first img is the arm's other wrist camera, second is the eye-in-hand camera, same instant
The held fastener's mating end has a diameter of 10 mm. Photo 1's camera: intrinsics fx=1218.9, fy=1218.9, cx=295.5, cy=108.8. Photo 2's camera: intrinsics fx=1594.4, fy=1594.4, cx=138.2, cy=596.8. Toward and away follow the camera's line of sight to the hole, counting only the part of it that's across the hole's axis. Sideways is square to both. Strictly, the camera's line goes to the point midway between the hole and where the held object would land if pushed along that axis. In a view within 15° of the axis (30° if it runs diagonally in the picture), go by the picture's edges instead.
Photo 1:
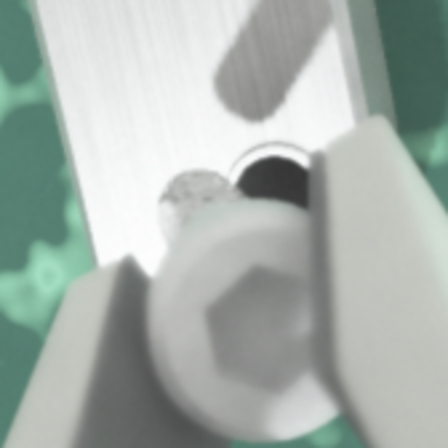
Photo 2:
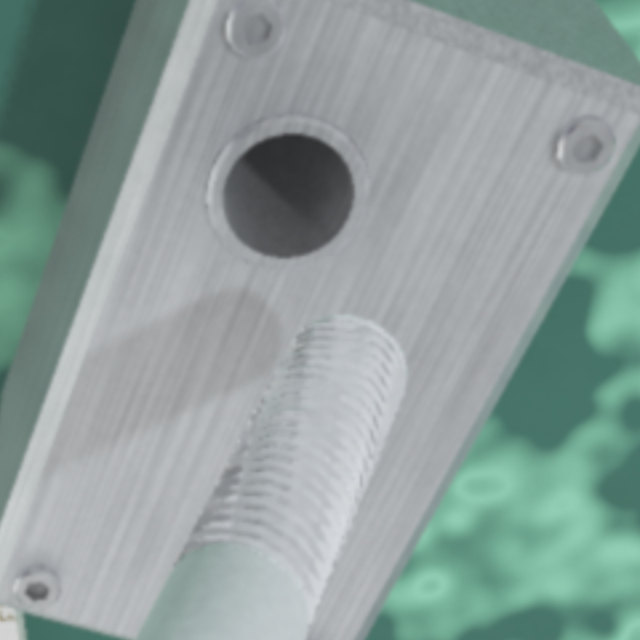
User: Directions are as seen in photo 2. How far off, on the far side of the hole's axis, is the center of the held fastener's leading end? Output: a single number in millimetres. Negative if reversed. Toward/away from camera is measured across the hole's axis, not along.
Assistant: 7.4
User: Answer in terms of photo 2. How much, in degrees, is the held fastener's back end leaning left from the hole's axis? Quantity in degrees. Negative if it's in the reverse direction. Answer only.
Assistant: 18
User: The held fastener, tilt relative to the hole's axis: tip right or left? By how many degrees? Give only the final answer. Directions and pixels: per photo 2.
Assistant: Right, 18°
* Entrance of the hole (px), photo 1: (276, 197)
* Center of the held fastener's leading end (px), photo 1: (197, 208)
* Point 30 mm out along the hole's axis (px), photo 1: (238, 276)
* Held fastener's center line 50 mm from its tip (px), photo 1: (246, 292)
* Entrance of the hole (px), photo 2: (288, 197)
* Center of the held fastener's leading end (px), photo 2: (347, 367)
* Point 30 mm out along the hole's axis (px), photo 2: (319, 364)
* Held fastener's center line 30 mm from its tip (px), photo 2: (249, 578)
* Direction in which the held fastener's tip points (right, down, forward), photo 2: [0.32, -0.58, 0.75]
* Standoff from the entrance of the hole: 18.3 mm
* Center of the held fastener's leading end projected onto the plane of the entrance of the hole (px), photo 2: (326, 267)
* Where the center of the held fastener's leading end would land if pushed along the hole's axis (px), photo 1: (225, 167)
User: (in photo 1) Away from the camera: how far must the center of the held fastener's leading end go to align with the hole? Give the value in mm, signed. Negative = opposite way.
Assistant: 0.1
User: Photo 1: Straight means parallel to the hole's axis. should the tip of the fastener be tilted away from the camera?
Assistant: no
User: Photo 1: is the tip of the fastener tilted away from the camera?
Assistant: yes
